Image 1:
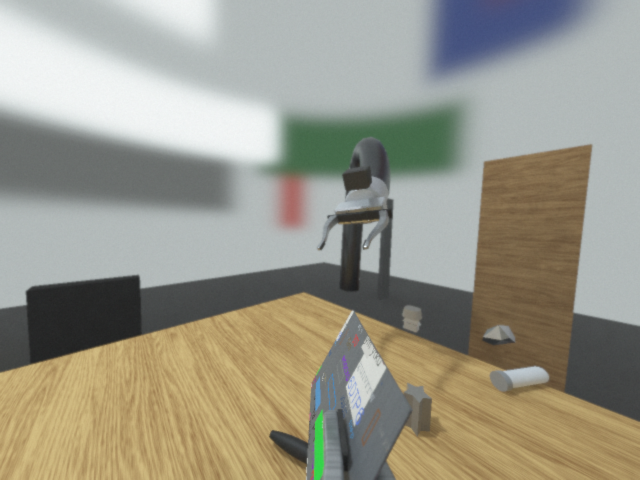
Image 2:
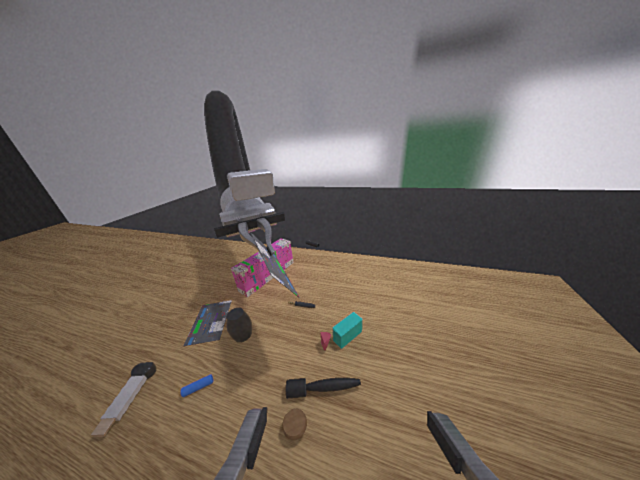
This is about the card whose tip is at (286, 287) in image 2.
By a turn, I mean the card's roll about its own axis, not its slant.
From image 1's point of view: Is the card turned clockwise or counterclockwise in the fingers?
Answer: clockwise
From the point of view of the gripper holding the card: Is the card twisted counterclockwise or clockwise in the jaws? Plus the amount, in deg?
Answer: 28.6 degrees clockwise
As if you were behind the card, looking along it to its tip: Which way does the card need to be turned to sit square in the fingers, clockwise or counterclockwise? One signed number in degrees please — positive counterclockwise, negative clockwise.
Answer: 28.6
